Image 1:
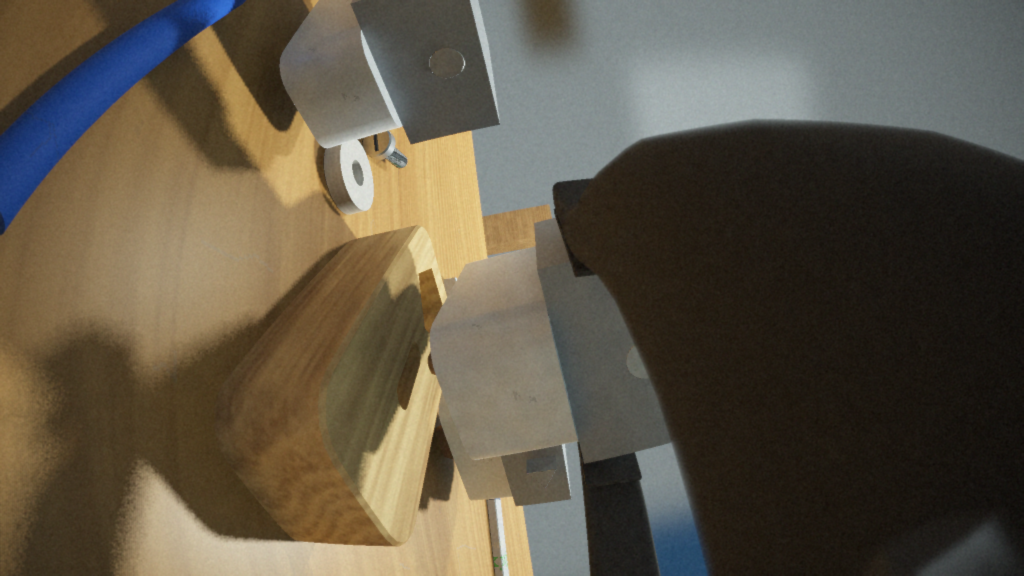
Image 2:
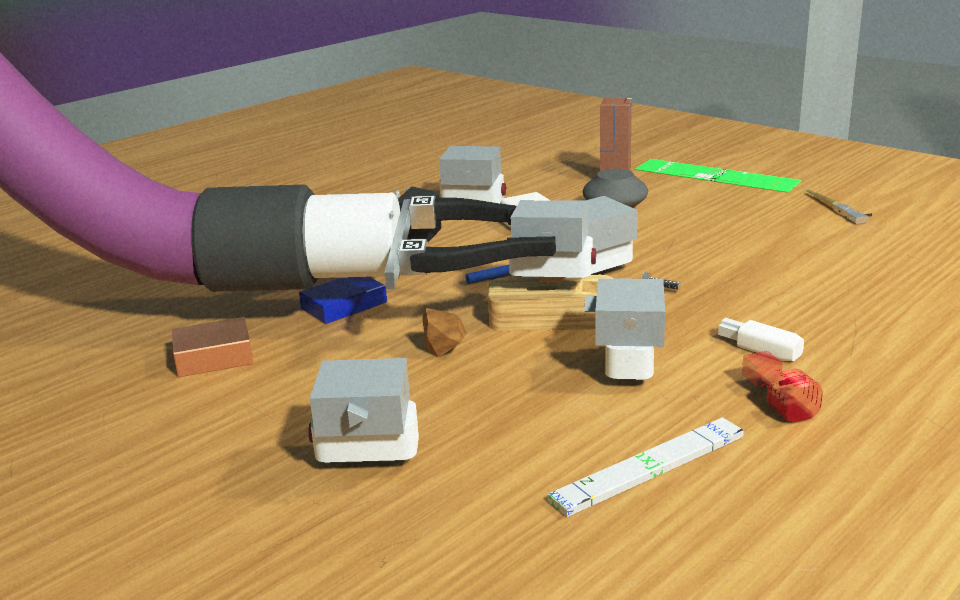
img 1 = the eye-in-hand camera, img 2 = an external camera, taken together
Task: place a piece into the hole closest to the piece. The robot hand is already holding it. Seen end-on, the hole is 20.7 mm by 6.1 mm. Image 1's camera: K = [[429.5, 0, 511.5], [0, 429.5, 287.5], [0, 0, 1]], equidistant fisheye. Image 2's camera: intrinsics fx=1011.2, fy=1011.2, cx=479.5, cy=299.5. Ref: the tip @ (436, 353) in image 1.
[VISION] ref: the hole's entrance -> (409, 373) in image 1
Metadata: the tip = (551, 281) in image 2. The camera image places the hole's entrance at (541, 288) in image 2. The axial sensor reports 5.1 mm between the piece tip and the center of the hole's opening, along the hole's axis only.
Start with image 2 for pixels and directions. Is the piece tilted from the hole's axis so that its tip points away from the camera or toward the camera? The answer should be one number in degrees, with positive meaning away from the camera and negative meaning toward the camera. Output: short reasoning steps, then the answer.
If it were straight, the piece would be seen about 66° from end-on
It's seen about 70° from end-on
Its back end leans 70 - 66 = 4° away from the camera, so its tip points toward the camera
So: -4

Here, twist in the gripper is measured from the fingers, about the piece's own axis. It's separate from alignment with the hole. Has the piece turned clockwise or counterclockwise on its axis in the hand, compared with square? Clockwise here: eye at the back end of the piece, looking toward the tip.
clockwise

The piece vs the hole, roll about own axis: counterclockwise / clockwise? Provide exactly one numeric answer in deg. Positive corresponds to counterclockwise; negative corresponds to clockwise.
-8

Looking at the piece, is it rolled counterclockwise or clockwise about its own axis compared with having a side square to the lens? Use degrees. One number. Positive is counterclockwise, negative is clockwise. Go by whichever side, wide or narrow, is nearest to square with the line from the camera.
-8

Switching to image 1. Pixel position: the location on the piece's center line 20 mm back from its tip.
(521, 335)

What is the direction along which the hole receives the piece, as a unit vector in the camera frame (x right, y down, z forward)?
[-0.98, 0.17, 0.08]

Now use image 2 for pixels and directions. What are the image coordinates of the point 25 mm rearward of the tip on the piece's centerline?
(550, 245)

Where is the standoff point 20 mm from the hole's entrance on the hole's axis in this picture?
(541, 261)

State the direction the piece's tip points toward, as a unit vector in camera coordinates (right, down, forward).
[0.05, 0.93, 0.36]

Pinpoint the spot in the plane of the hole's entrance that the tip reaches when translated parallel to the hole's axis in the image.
(551, 288)

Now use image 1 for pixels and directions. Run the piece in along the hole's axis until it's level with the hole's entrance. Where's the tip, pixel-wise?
(415, 356)

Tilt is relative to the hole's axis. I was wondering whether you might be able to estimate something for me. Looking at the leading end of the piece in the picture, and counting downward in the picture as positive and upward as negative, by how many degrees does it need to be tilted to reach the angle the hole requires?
-3°

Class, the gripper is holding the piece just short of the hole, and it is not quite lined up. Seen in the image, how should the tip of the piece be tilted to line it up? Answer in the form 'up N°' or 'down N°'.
up 3°

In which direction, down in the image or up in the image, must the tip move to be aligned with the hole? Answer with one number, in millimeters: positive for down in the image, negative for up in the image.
3.7

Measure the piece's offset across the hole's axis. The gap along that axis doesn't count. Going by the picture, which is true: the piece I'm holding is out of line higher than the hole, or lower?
higher

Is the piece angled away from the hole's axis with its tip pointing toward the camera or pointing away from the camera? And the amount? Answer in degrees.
2 degrees away

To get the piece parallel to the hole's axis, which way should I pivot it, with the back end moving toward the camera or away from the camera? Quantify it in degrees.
2 degrees away
